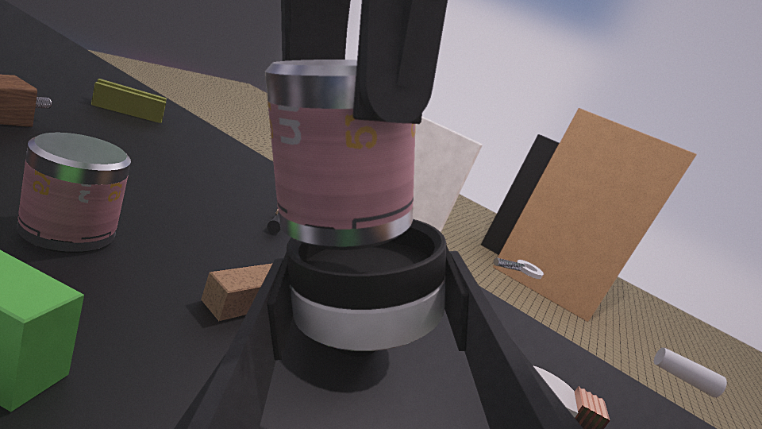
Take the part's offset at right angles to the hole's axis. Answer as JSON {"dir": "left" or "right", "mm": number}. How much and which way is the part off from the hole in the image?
{"dir": "left", "mm": 5.7}
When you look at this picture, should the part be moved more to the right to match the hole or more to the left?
right
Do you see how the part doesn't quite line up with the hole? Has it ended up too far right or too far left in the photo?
It's ended up too far left.
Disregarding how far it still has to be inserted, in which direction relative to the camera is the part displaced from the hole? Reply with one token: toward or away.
toward
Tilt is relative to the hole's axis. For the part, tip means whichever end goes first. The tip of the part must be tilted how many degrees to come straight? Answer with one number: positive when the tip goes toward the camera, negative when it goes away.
+3°
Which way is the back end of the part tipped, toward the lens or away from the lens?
Toward the lens
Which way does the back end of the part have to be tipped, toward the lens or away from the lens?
Away from the lens
